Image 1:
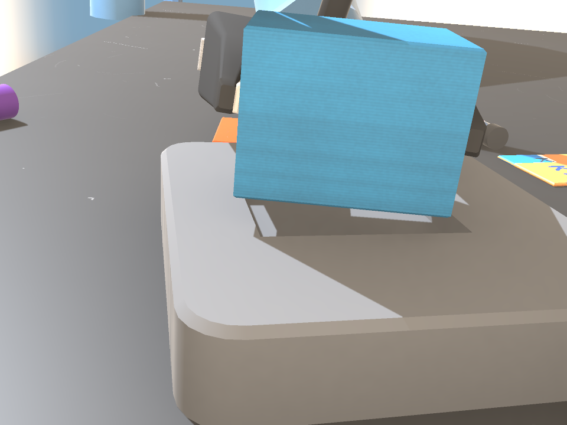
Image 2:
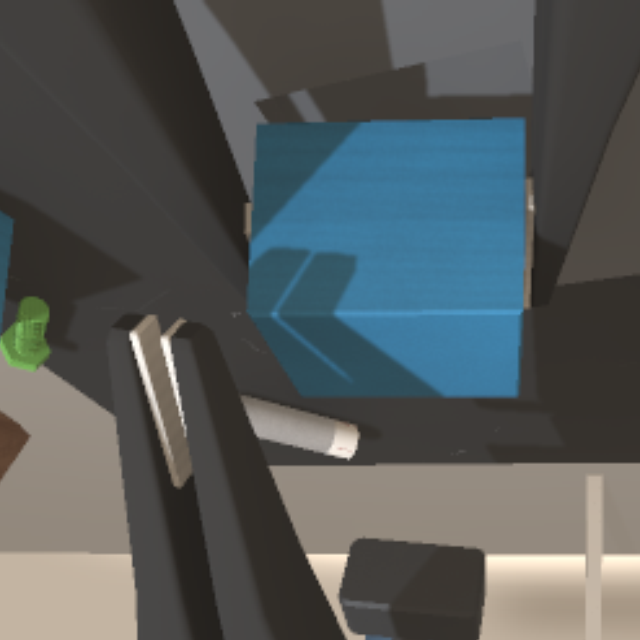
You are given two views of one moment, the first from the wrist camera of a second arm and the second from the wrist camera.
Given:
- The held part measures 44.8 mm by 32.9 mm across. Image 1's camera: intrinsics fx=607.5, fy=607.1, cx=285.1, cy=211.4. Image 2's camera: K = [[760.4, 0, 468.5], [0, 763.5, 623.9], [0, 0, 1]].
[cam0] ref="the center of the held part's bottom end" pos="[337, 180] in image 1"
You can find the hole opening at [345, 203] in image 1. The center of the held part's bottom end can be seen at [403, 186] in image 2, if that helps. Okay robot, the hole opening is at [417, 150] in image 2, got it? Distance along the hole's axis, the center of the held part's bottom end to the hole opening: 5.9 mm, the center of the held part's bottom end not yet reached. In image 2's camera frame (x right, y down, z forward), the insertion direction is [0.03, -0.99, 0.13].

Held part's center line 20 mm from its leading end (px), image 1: [349, 94]
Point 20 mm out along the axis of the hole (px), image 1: [356, 120]
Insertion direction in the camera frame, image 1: [-0.08, 0.92, 0.38]
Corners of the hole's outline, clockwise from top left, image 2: [253, 101], [521, 40], [559, 193], [343, 229]
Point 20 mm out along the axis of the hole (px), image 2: [413, 250]
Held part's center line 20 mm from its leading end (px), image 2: [400, 287]
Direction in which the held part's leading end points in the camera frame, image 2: [0.02, -0.99, 0.12]
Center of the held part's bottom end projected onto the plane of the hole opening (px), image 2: [404, 157]
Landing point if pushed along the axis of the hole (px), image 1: [334, 204]
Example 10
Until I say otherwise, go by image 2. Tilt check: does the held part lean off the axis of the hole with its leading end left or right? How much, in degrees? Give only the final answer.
Left, 1°
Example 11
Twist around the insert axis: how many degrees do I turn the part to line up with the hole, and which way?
14°, counterclockwise
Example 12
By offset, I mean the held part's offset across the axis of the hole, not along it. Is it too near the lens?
No
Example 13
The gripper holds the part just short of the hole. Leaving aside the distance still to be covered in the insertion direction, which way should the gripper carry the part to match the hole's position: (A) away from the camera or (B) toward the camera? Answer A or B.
B
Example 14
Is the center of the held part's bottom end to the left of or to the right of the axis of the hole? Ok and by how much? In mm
Left, 2 mm
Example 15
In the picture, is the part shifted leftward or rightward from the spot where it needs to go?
It's shifted leftward.
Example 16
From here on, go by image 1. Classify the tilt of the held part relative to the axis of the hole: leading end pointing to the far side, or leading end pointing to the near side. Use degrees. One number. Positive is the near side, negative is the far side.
-1
